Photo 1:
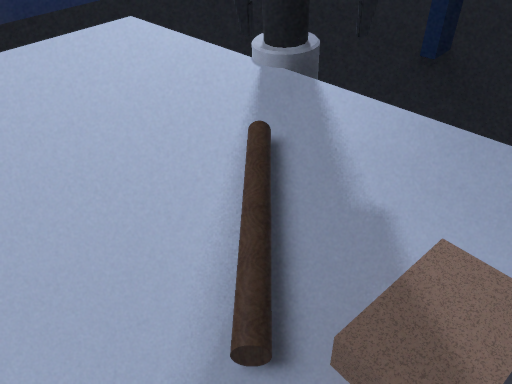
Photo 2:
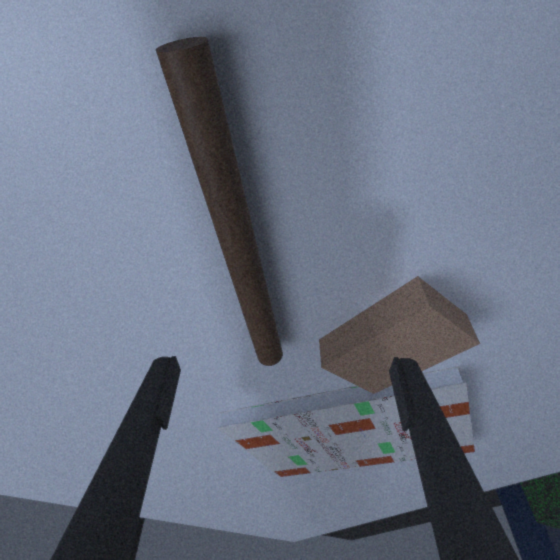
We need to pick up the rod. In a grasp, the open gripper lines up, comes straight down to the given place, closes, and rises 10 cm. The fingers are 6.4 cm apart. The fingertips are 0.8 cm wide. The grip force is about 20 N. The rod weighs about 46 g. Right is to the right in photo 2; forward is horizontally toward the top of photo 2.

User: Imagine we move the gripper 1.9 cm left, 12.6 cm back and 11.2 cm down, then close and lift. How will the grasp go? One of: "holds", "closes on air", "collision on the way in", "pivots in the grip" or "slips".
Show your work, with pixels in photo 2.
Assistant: Open fingertips: [216, 327] and [299, 327]
Their height above the table: 0.7 cm
Way in: clear.
The fingers overlap it by 1.5 cm from their tips.
Width at the pads: 2.1 cm
Once gripped, the pads press on it about 5° from head-on.
Weight: about 46 g
Center of mass: [241, 253], 7.9 cm horizontally from the middle of where it's gripped
The pads can hold that.
Answer: holds
